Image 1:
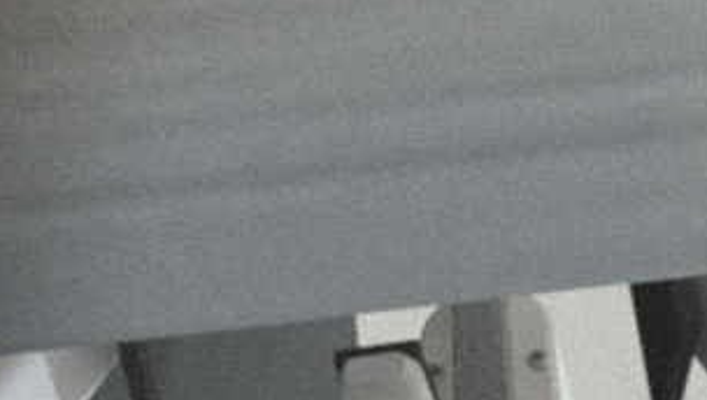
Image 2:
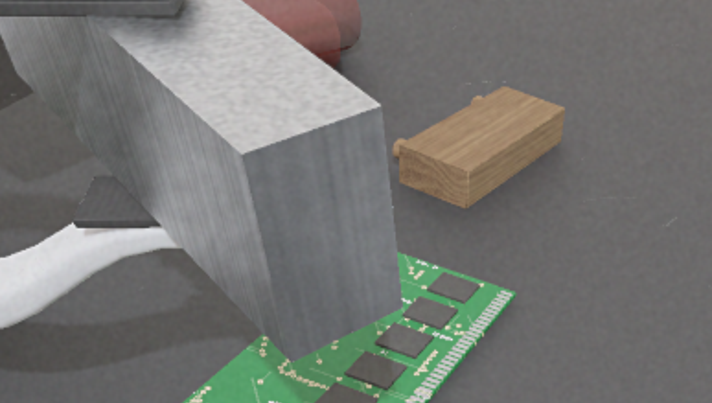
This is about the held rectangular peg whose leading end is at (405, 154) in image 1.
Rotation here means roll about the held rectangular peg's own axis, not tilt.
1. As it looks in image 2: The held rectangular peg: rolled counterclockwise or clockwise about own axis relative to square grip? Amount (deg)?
Clockwise, 6°
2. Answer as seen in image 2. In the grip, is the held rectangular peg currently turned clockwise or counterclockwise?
Clockwise
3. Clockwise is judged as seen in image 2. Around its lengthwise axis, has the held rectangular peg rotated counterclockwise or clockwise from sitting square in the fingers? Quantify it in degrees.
Clockwise, 6°
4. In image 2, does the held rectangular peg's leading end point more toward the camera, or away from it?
Toward
